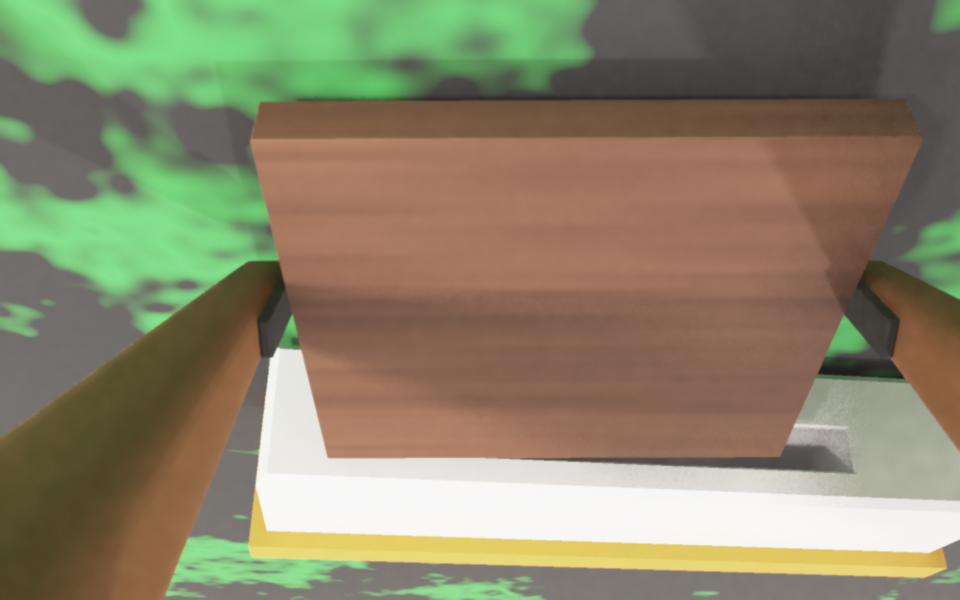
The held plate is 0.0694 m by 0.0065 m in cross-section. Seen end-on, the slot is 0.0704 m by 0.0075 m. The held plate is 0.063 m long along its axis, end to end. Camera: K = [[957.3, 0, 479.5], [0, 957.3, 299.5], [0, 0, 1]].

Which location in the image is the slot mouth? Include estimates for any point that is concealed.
[648, 440]
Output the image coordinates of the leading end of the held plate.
[552, 440]
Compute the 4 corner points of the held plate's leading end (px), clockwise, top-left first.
[332, 423], [771, 421], [779, 457], [327, 459]
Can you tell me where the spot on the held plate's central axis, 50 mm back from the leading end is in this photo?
[575, 210]
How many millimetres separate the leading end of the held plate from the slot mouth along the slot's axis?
5.5 mm
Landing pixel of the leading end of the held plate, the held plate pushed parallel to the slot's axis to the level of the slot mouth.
[545, 451]
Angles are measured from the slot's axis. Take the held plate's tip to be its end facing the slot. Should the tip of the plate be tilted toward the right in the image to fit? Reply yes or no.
no
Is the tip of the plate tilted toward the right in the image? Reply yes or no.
yes
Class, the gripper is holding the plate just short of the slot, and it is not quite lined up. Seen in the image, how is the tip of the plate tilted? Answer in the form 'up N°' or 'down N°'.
down 12°
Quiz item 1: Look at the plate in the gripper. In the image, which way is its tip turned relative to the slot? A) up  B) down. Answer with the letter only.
B
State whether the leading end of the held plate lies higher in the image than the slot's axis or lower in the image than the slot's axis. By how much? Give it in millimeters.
lower, 2.7 mm
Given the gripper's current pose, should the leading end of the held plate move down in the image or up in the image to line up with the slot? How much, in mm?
up, 2.7 mm
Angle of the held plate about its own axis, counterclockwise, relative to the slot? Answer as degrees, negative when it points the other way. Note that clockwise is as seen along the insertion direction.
-1
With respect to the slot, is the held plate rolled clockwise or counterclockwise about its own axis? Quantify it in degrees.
clockwise, 1°
